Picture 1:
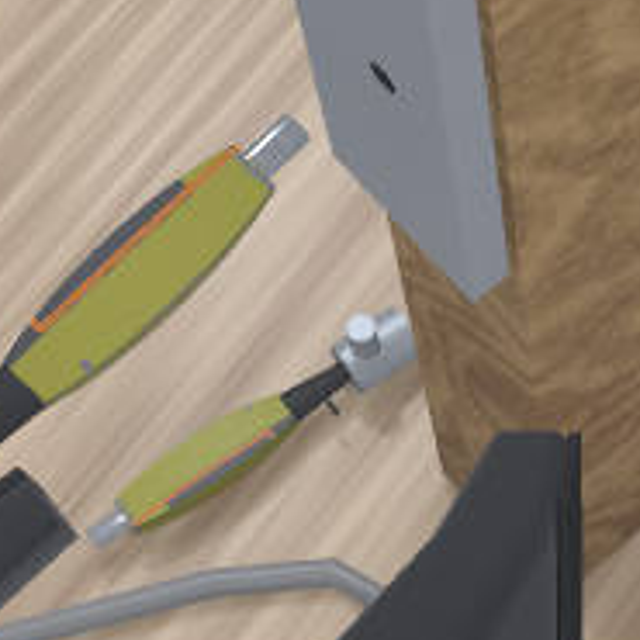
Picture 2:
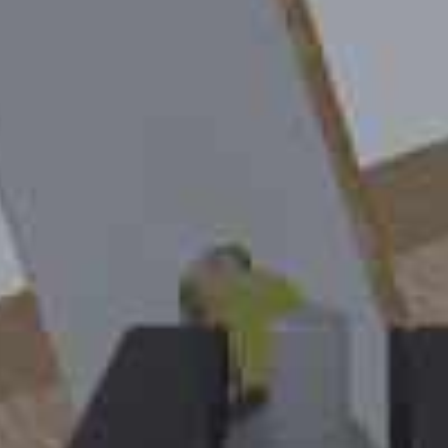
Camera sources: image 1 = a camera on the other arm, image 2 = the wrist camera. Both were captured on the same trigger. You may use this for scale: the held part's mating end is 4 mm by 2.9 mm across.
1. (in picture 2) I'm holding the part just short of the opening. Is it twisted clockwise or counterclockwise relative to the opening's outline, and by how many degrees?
Clockwise, 17 degrees.

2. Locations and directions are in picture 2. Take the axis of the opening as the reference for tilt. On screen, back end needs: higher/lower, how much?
Higher, 3°

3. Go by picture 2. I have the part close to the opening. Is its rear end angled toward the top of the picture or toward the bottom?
Bottom

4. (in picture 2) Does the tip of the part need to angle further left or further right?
Further right

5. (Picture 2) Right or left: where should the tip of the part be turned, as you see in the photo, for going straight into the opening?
right

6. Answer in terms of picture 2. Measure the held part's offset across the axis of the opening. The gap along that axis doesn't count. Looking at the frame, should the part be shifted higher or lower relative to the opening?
Lower
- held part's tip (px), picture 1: [297, 126]
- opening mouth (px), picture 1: [382, 77]
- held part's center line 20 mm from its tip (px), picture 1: [159, 257]
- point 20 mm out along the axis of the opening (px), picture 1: [232, 184]
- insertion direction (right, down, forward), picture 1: [0.75, -0.57, 0.34]
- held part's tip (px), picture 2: [215, 270]
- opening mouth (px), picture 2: [226, 264]
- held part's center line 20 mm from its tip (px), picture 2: [243, 337]
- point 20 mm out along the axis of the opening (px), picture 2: [220, 315]
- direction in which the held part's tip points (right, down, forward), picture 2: [-0.10, -0.12, 0.99]
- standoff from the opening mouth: 11.1 mm
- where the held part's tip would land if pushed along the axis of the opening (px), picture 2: [218, 244]
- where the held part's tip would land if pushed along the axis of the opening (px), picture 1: [380, 67]
